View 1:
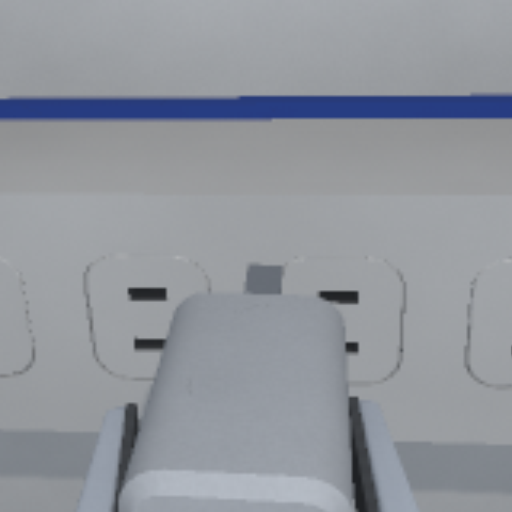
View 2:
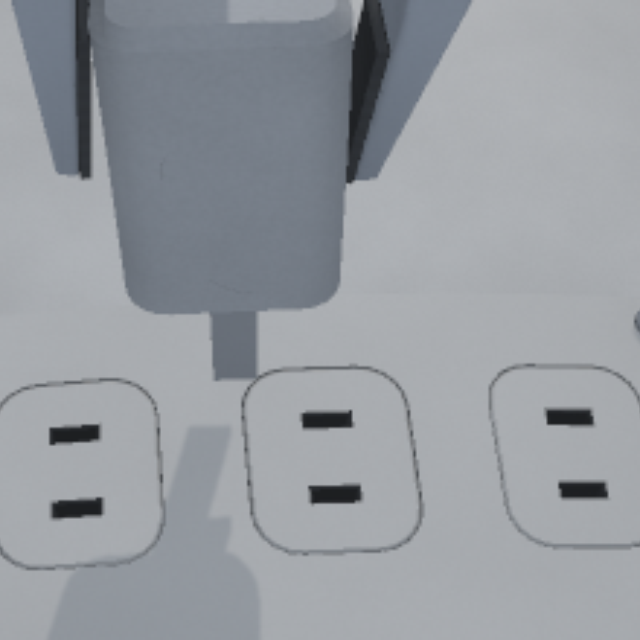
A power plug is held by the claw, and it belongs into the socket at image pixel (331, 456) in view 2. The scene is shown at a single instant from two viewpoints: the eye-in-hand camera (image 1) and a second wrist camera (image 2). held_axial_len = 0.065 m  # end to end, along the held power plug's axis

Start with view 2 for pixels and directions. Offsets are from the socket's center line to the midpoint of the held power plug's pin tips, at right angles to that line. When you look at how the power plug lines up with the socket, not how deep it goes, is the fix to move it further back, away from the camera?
No

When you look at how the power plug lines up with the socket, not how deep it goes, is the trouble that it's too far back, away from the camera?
Yes

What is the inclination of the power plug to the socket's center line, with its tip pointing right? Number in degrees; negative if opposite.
1.7

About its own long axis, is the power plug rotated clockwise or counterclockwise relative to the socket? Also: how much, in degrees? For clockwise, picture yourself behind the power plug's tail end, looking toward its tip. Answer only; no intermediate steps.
clockwise, 0.9°

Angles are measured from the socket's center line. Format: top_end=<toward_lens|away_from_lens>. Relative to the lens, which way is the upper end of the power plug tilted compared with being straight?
top_end=away_from_lens

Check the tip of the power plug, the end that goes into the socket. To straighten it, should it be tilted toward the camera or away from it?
Away from it

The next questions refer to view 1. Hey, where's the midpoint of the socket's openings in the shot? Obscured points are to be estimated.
(338, 322)

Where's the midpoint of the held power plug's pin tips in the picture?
(265, 298)

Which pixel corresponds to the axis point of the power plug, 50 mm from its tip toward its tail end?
(244, 486)

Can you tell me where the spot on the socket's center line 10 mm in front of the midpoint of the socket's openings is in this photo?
(339, 356)

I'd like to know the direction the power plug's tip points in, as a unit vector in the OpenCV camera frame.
[0.10, -0.28, 0.96]

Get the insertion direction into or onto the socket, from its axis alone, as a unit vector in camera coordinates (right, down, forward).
[0.09, -0.41, 0.91]

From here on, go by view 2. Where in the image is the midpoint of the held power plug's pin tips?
(233, 344)

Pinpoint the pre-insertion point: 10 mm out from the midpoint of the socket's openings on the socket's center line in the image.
(336, 424)

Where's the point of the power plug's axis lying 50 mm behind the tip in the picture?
(221, 74)

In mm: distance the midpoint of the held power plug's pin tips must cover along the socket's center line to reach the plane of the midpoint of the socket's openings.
10.8 mm

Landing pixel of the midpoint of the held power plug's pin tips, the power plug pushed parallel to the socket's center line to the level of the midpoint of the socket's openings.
(233, 381)

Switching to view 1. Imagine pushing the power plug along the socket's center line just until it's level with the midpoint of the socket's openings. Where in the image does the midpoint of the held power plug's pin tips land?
(268, 264)
